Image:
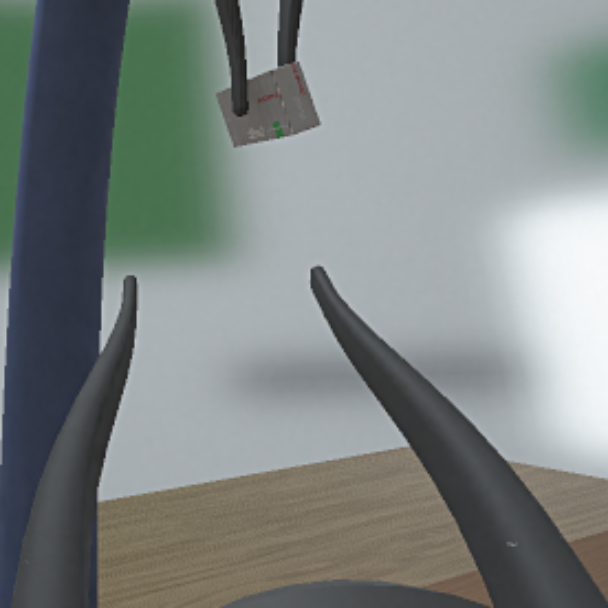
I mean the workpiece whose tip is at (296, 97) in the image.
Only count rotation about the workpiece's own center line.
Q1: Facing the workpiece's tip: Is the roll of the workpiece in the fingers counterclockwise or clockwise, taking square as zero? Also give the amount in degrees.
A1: 20° counterclockwise

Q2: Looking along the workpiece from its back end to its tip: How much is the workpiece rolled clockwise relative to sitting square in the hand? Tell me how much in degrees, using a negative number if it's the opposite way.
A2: 20
